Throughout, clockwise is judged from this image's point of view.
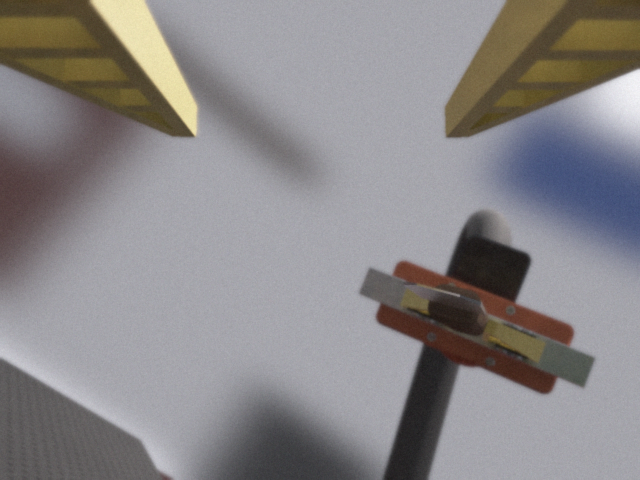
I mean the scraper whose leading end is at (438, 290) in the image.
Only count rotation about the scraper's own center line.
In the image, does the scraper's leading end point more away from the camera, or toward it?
toward
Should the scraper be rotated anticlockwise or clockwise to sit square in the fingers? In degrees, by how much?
7 degrees clockwise
